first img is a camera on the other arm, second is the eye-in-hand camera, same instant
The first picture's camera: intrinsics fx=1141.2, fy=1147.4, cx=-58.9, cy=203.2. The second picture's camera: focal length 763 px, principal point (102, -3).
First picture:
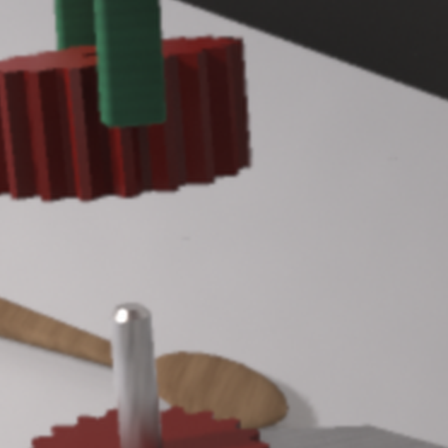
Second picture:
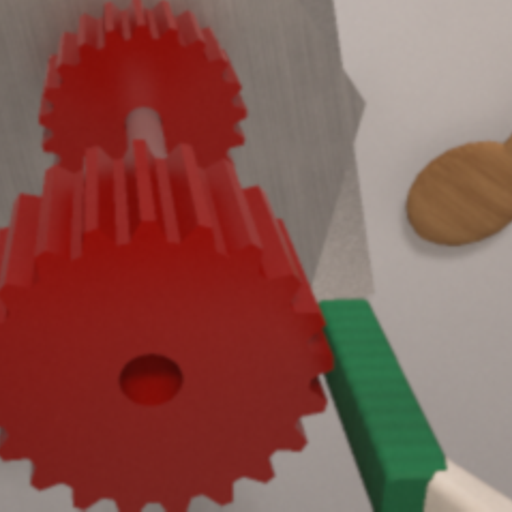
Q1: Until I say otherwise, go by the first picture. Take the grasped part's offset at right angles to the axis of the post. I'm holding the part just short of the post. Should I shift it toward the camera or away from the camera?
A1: I should shift it away from the camera.
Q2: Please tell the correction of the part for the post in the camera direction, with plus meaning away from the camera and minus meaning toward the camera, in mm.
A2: +4.1 mm
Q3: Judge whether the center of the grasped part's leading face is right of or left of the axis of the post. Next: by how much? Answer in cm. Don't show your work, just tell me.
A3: 0.02 cm left
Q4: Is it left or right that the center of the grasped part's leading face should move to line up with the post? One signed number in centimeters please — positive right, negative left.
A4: 0.02
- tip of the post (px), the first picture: (129, 306)
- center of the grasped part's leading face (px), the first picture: (115, 172)
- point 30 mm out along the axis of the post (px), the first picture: (115, 159)
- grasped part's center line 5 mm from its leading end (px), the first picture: (113, 147)
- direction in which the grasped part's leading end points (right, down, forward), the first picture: [0.12, 0.97, 0.19]
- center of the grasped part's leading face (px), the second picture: (141, 276)
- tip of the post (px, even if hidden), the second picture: (152, 192)
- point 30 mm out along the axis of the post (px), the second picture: (166, 286)
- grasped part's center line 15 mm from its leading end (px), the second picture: (147, 339)
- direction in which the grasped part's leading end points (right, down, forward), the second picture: [-0.01, -0.28, 0.96]
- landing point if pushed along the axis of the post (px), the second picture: (133, 189)
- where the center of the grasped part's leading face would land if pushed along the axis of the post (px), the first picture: (128, 312)
